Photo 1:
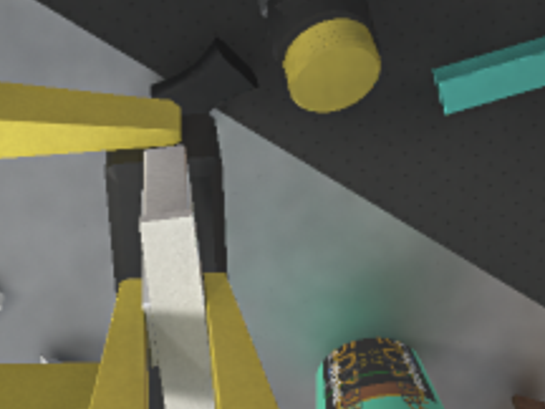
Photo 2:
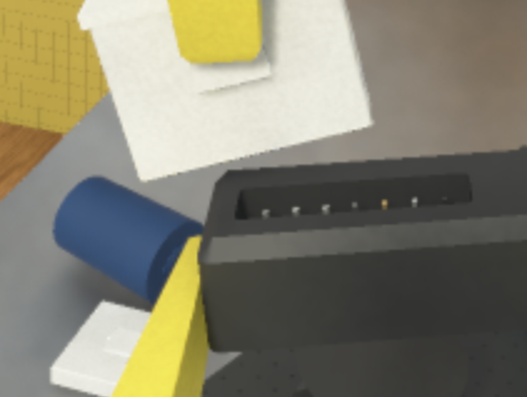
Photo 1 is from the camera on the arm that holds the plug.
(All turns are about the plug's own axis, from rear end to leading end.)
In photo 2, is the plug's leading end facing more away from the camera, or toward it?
away
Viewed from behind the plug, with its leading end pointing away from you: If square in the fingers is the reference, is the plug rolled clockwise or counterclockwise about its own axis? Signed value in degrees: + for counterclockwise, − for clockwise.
4
